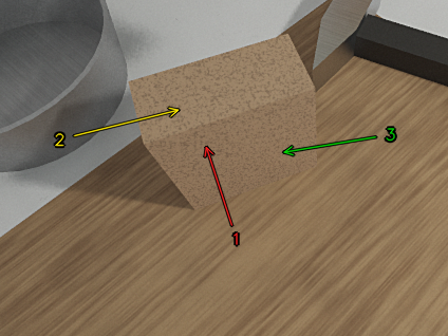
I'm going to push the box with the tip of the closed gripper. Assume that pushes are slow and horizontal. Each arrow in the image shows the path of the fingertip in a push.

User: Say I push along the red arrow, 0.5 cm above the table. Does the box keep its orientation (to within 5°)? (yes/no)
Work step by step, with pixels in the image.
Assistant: The push goes from (231, 225) to (206, 147).
In the image, it goes mostly up.
The center of mass is at (237, 130). Projected to the push's height, it's at (247, 160).
The push's line passes left of the center of mass.
Pushing up, left of the center of mass, turns it clockwise.
Answer: no
